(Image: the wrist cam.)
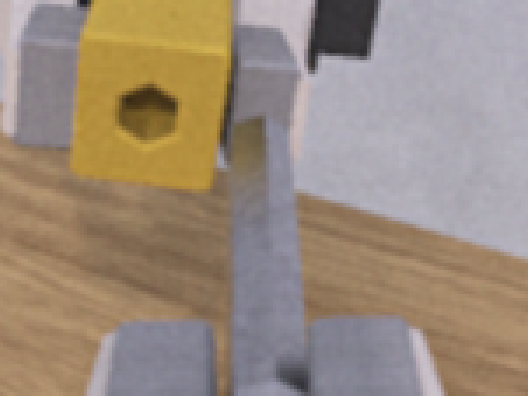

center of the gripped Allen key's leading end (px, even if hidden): (259, 140)
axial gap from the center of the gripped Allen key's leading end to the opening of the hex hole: 1.7 mm
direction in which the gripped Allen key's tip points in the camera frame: [0.06, -0.53, 0.84]
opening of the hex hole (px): (148, 117)
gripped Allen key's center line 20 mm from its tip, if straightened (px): (262, 230)
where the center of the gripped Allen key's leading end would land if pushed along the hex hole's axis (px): (259, 133)
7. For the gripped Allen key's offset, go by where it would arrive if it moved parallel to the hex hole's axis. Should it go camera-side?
Yes.
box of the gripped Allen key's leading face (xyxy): [234, 116, 284, 162]
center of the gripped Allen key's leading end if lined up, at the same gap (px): (147, 123)
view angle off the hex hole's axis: 26 degrees
